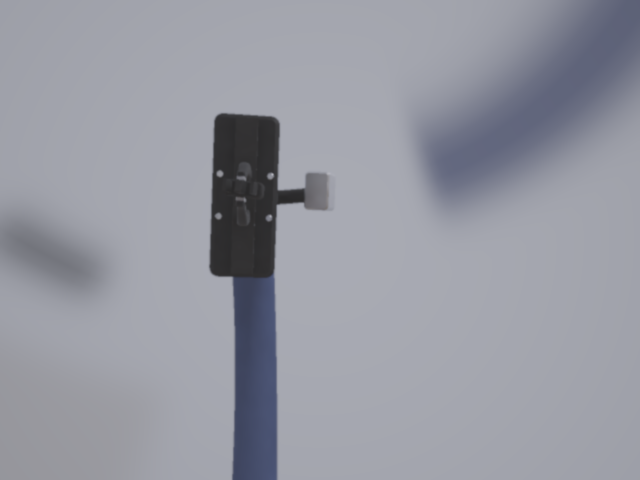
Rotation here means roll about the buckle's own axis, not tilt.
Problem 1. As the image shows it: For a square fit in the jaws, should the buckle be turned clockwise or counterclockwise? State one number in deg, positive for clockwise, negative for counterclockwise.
-4

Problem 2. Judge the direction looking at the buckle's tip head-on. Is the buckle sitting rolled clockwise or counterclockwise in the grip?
clockwise
